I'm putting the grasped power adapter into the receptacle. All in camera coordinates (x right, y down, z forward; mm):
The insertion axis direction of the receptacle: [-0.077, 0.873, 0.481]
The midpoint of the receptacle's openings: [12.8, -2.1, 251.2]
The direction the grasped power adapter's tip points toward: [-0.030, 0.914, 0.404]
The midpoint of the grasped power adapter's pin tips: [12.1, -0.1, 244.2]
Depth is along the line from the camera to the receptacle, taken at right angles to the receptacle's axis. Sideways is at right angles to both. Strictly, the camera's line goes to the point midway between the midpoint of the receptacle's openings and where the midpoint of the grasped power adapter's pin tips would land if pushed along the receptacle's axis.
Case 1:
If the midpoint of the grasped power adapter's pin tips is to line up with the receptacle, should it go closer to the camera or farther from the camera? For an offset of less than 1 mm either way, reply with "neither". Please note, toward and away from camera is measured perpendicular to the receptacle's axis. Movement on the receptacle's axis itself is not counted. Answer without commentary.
Farther
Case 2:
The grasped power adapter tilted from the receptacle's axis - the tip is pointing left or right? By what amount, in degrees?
3 degrees right
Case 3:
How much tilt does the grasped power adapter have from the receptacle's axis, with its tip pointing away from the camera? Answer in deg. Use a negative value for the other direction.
-5
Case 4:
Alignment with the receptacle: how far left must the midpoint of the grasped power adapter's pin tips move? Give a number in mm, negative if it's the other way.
-0.1
